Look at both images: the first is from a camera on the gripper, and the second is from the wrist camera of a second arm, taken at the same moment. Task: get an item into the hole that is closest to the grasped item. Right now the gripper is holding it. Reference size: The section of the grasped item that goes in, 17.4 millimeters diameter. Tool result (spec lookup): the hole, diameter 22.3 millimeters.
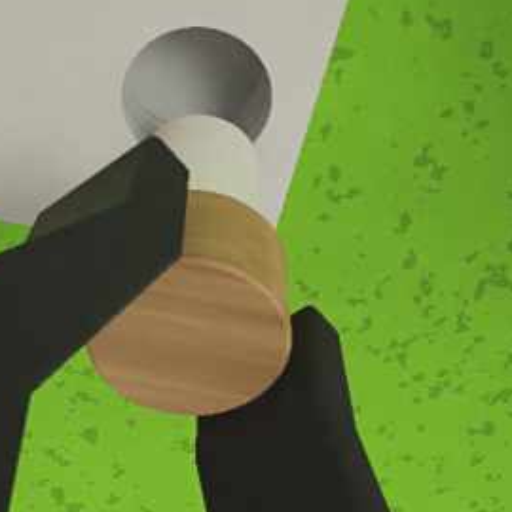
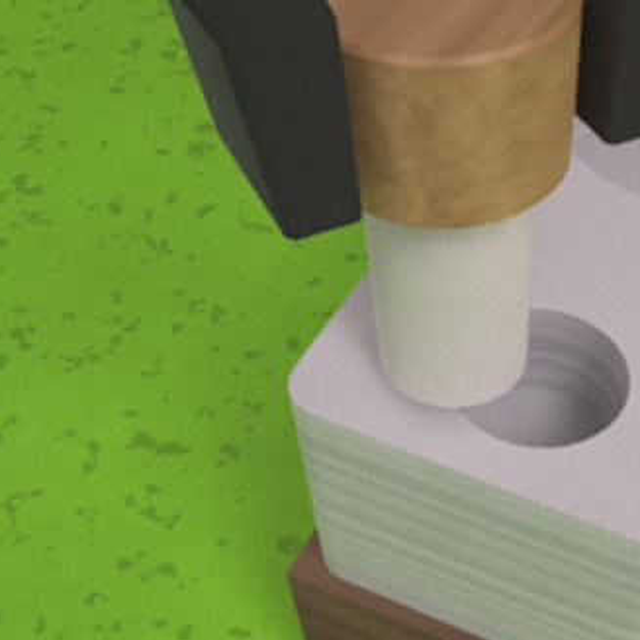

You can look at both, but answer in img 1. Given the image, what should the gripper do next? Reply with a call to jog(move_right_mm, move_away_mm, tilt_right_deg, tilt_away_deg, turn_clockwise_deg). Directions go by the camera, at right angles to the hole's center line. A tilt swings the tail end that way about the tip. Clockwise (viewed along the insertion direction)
jog(0.2, -10.3, 4, -3, 0)
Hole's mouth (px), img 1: [197, 99]
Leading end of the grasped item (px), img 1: [200, 166]
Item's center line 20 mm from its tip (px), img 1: [195, 241]
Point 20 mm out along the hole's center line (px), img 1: [201, 162]
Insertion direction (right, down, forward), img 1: [-0.07, -0.56, 0.83]
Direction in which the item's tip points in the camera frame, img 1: [0.00, -0.60, 0.80]
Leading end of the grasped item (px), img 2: [454, 355]
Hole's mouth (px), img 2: [538, 375]
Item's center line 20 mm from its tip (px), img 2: [447, 208]
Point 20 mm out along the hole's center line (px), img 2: [553, 242]
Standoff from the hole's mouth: 1.2 mm
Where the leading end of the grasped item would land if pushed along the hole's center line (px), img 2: [454, 362]
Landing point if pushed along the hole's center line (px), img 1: [200, 162]
